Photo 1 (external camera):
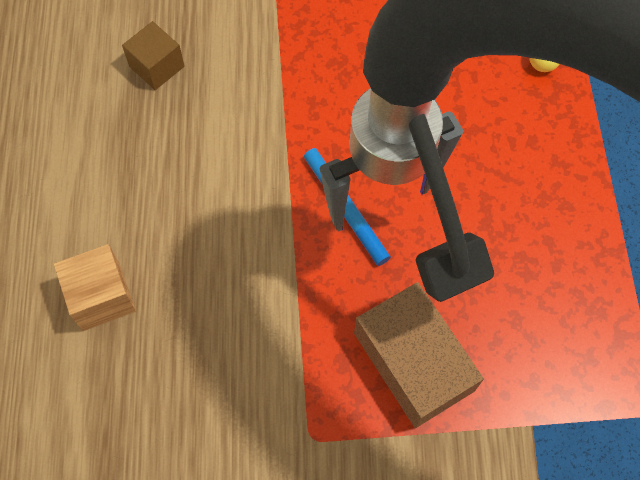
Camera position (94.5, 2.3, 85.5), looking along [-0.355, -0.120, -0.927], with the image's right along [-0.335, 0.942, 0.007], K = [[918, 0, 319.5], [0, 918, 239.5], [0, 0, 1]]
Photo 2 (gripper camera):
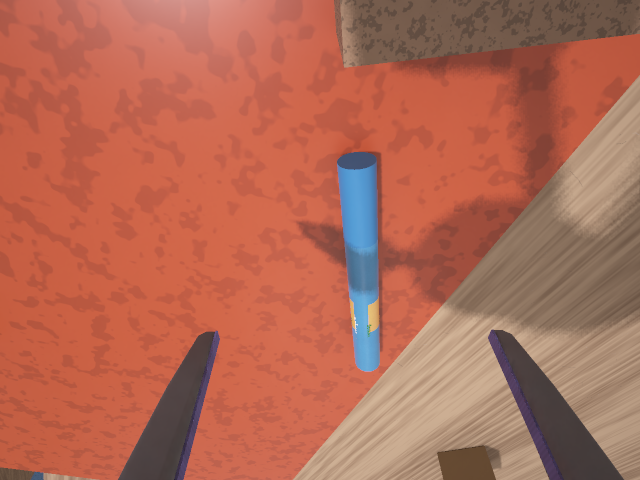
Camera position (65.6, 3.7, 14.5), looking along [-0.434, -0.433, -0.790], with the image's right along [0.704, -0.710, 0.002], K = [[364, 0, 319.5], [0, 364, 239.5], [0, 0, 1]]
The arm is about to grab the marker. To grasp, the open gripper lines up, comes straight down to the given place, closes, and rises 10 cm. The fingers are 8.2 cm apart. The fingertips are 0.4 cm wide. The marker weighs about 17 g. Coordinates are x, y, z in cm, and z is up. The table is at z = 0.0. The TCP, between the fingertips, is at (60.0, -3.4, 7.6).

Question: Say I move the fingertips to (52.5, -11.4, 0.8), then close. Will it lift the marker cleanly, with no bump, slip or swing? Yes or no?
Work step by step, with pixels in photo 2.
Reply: Open fingertips: (279, 356) and (408, 355)
Their height above the table: 0.8 cm
Way in: clear.
The fingers overlap it by 0.8 cm from their tips.
Width at the pads: 1.5 cm
Once gripped, the pads press on it head-on.
Weight: about 17 g
Center of mass: (363, 282), 6.6 cm horizontally from the middle of where it's gripped
The pads can hold that.
Answer: Yes
